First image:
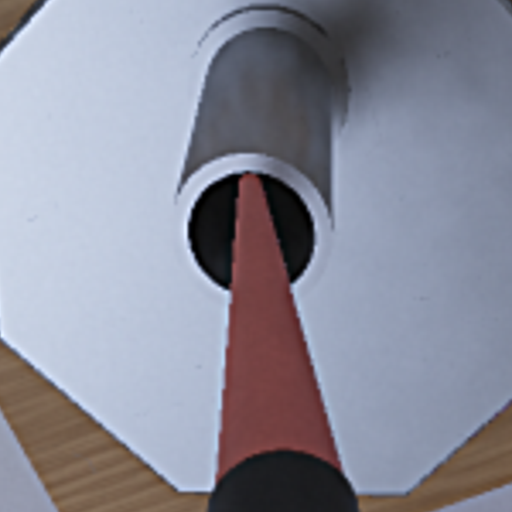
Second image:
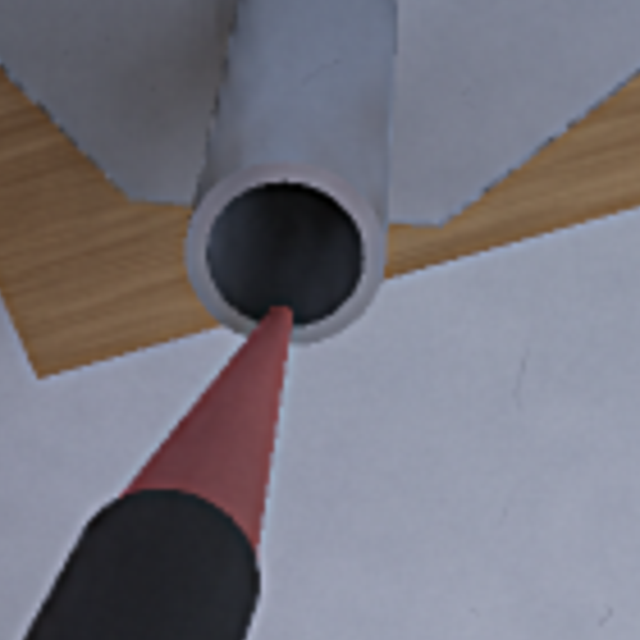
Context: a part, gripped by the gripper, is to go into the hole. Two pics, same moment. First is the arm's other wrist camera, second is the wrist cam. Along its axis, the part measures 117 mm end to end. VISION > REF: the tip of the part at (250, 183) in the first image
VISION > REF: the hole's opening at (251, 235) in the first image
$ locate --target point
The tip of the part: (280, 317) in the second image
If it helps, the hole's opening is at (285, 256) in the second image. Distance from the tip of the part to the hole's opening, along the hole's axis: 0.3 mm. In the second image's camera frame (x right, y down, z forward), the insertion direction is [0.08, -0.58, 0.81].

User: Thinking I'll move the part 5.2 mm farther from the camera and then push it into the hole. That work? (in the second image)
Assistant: Not yet. That move goes the wrong way. Swing the part's rear end 5° right and 9° farther from the camera, pivoting on its leading end. Shift the part 5.2 mm closer to the camera. Then push it straight in.
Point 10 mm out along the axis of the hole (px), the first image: (247, 269)
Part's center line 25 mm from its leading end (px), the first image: (263, 316)
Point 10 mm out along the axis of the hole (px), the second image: (277, 313)
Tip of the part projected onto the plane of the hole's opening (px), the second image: (280, 315)
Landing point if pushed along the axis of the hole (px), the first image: (250, 182)
